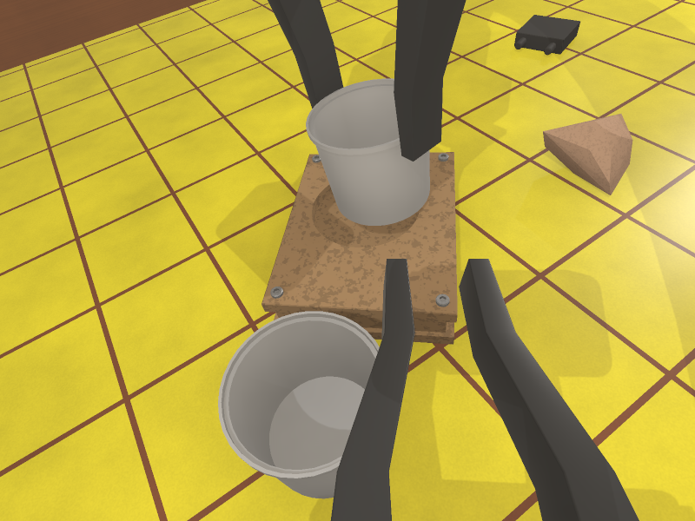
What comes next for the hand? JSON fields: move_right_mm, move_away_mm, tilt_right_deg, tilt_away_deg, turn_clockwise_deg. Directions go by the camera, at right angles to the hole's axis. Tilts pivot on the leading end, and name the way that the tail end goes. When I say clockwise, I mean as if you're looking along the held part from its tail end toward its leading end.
{"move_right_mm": -8.8, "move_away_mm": -6.7, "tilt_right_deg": 4, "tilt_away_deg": -1, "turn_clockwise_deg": 0}
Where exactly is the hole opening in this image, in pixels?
[365, 206]
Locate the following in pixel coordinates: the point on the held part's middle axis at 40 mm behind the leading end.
[368, 117]
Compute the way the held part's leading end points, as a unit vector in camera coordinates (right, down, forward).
[0.20, 0.64, 0.74]
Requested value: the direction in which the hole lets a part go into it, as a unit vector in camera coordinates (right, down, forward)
[0.12, 0.64, 0.76]
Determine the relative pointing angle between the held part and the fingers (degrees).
0°
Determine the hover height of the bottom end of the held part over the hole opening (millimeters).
2 mm
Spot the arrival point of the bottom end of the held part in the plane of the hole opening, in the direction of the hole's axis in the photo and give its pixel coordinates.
[382, 195]
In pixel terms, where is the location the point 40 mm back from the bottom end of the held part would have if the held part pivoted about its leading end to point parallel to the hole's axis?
[376, 117]
